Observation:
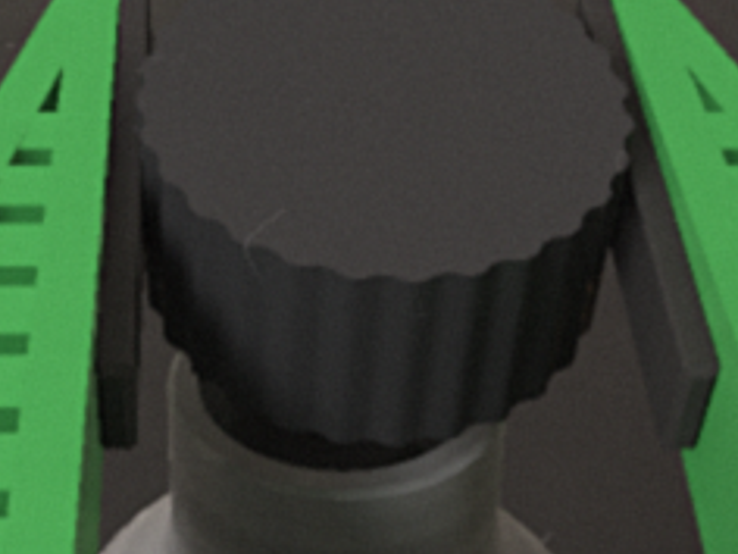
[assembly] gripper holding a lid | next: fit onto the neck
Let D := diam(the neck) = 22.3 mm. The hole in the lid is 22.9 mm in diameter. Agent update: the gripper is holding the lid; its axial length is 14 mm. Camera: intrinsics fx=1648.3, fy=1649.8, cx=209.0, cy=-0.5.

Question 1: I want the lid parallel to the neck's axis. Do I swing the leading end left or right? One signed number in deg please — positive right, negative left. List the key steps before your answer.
Leading end at (367, 256)
10 mm back along its center line: (377, 142)
If it were straight, that would be at (371, 117)
The difference has a component of 6.4 px right
At about 16.64 px/mm, that's 6.4 / 16.64 = 0.4 mm
Its tail end leans asin(0.4 / 10) = 2° that way, so its leading end points left
=> 2
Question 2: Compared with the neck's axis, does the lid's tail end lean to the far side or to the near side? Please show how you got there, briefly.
Leading end at (367, 256)
10 mm back along its center line: (377, 142)
If it were straight, that would be at (371, 117)
The difference has a component of 20.1 px to the near side
At about 7.94 px/mm, that's 20.1 / 7.94 = 2.5 mm
Its tail end leans asin(2.5 / 10) = 14° that way, so its leading end points to the far side
=> near side
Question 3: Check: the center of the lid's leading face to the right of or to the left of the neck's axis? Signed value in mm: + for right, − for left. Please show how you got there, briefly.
Leading end at (367, 256), neck at (335, 379)
Gap along the axis ≈ 9.6 mm
Pushed straight on, it lands at (364, 380)
Its miss has a component of 28.2 px right
Scale that way ≈ 15.22 px/mm
Offset = 28.2 / 15.22 = 1.9 mm
=> 1.9
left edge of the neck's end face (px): (175, 372)
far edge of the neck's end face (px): (339, 287)
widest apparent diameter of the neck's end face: 325 px
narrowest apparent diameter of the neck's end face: 200 px
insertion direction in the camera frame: [0.02, 0.91, 0.41]
